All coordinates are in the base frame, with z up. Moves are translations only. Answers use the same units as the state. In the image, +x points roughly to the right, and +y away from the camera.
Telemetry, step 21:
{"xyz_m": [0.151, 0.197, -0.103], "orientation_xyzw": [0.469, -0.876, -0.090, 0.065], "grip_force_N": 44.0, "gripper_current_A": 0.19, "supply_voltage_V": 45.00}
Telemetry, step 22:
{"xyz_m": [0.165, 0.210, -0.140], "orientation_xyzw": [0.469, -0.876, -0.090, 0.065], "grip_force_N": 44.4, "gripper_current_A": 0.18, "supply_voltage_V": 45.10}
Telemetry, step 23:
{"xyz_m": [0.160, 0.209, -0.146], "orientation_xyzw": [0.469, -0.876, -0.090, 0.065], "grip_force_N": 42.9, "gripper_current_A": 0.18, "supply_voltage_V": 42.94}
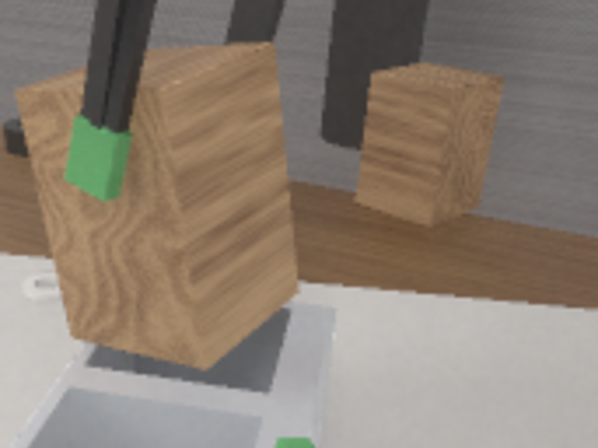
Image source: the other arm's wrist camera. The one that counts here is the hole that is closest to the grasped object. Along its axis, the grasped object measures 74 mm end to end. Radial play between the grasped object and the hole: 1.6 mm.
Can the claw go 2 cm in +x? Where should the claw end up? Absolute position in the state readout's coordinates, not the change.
[0.180, 0.209, -0.146]
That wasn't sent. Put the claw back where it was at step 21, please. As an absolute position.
[0.151, 0.197, -0.103]
